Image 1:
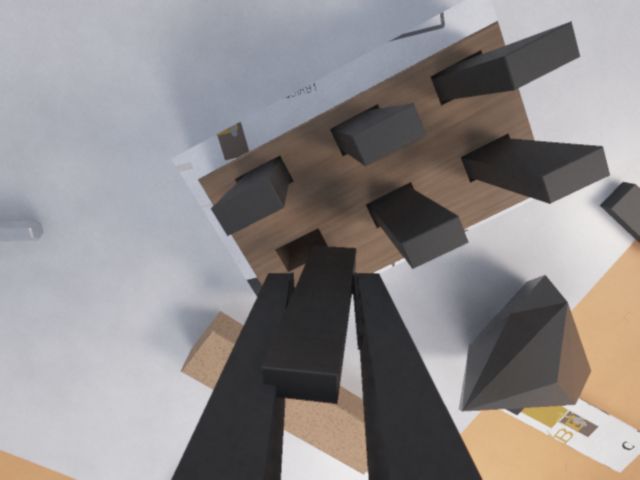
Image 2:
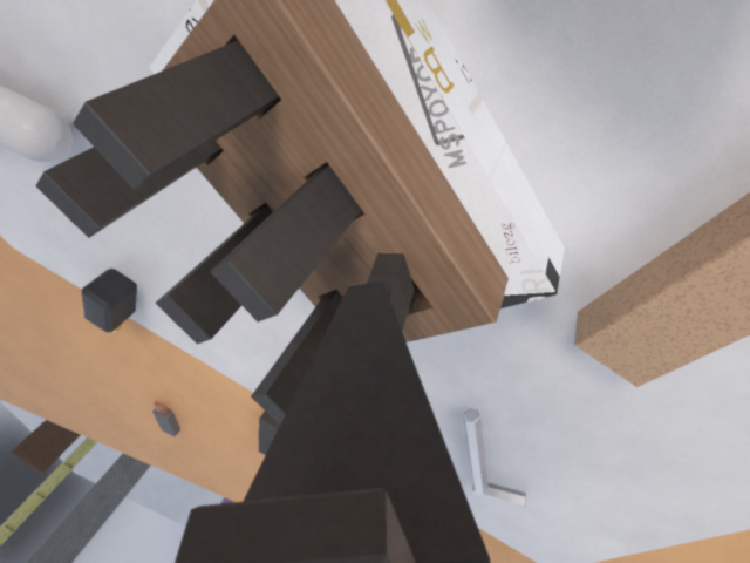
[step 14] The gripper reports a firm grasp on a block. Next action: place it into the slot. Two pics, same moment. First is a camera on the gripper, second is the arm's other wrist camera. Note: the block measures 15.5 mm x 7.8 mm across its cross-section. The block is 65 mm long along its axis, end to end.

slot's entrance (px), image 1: (303, 250)
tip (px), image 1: (334, 256)
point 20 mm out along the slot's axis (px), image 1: (303, 270)
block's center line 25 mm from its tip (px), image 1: (325, 290)
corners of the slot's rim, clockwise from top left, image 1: (274, 249), (318, 227), (330, 251), (288, 272)
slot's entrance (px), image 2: (405, 290)
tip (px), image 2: (396, 271)
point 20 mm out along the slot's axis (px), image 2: (381, 335)
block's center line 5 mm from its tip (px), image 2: (392, 284)
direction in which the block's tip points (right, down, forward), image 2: [0.27, -0.76, 0.59]
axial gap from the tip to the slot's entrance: 4.6 mm
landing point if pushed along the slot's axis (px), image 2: (402, 261)
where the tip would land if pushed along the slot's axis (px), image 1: (333, 252)

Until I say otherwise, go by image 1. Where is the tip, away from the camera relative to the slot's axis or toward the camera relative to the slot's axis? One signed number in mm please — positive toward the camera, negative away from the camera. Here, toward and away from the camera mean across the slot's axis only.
-2.2

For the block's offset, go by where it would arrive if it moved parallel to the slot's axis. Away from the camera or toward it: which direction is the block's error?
Away from the camera.

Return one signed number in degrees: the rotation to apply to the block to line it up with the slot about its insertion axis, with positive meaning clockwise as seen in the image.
-27

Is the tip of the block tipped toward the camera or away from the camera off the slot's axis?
toward

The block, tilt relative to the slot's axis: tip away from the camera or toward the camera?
toward

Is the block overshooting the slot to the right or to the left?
right

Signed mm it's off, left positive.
-11.1 mm

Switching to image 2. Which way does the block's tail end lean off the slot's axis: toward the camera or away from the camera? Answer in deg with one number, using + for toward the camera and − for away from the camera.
-7
